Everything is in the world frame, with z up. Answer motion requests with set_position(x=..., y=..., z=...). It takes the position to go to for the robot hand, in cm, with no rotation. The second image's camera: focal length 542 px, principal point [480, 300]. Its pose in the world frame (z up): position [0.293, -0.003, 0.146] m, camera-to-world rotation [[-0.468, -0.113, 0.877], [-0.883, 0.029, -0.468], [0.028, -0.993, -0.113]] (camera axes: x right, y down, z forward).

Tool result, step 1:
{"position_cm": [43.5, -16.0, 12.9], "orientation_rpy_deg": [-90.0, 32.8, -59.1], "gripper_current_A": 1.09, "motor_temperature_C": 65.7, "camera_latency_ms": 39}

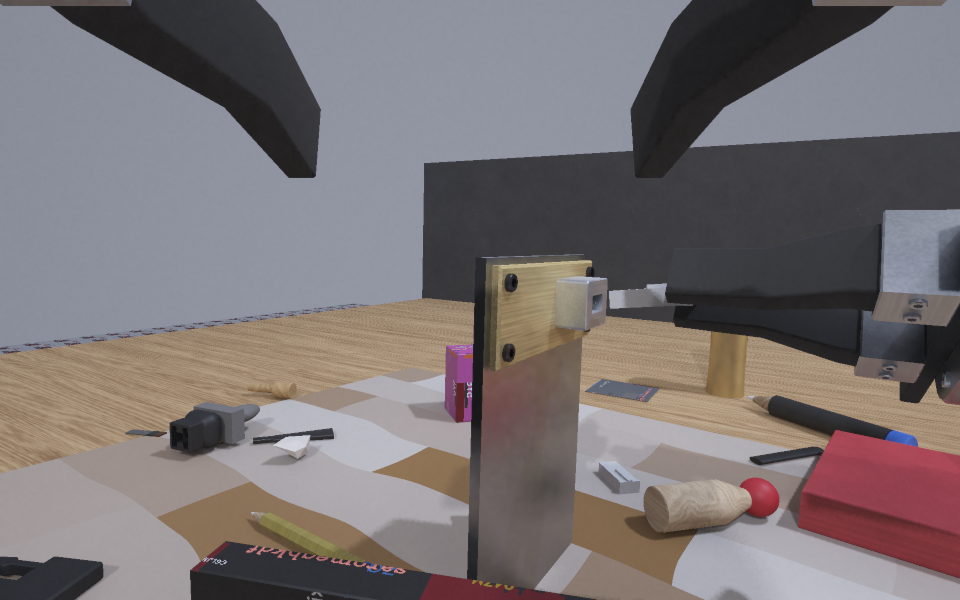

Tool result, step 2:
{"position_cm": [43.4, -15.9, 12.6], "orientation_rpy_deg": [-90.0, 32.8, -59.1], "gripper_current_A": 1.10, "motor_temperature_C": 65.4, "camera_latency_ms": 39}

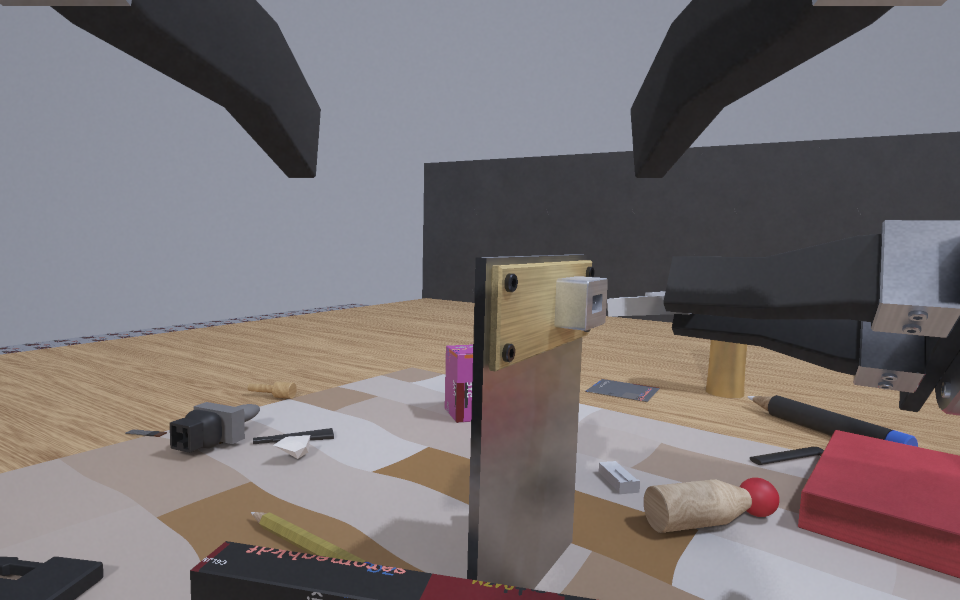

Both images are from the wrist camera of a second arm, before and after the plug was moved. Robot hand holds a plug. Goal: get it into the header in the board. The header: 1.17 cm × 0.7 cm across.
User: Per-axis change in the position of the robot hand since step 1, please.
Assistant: [-0.1, 0.1, -0.3]
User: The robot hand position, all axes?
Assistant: [43.4, -15.9, 12.6]
